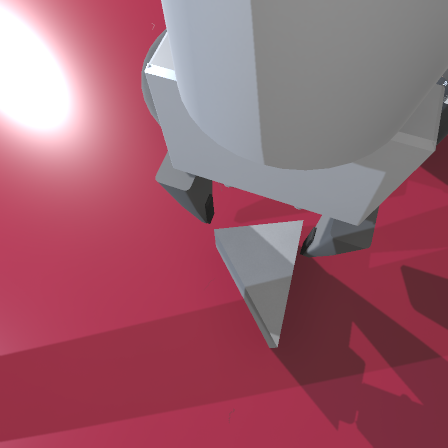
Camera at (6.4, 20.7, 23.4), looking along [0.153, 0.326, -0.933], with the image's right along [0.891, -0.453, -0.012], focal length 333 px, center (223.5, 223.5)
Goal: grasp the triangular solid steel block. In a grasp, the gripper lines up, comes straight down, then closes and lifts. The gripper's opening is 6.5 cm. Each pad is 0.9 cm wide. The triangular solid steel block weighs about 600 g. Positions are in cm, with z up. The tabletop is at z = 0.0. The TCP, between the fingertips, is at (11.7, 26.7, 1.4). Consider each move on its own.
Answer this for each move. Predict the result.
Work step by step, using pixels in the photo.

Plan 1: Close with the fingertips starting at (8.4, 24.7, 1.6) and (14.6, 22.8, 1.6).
Open fingertips: (226, 278) and (322, 262)
Their height above the table: 1.6 cm
Way in: clear.
The fingers overlap it by 2.0 cm from their tips.
Width at the pads: 3.9 cm
Once gripped, the pads press on it about 20° from head-on.
Weight: about 600 g
Center of mass: (261, 269), 0.2 cm horizontally from the middle of where it's gripped
The pads can hold that.
Answer: It's held firmly, and lifts cleanly.

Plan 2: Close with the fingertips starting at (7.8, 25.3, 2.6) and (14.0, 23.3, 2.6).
Open fingertips: (214, 272) and (314, 255)
Their height above the table: 2.6 cm
Way in: clear.
The fingers overlap it by 1.1 cm from their tips.
Width at the pads: 4.1 cm
Once gripped, the pads press on it about 20° from head-on.
Weight: about 600 g
Center of mass: (261, 269), 0.1 cm horizontally from the middle of where it's gripped
The pads can hold that.
Answer: It's held firmly, and lifts cleanly.

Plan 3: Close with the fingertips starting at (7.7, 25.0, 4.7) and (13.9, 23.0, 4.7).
Open fingertips: (214, 269) and (324, 250)
Their height above the table: 4.7 cm
Way in: clear.
Between the pads: nothing. They close 1.0 cm short of it.
Answer: The fingers miss it, and close on air.

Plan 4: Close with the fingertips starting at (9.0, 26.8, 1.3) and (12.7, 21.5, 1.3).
Open fingertips: (220, 249) and (307, 293)
Their height above the table: 1.3 cm
Way in: a finger hits the triangular solid steel block at (221, 232).
Answer: A finger hits the triangular solid steel block on the way in.

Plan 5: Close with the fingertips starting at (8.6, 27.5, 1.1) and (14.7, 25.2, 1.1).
Open fingertips: (210, 244) and (302, 234)
Their height above the table: 1.1 cm
Way in: clear.
The fingers overlap it by 2.6 cm from their tips.
Width at the pads: 5.6 cm
Once gripped, the pads press on it head-on.
Weight: about 600 g
Center of mass: (261, 269), 2.4 cm horizontally from the middle of where it's gripped
The pads can hold that.
Answer: It's held firmly, and lifts cleanly.
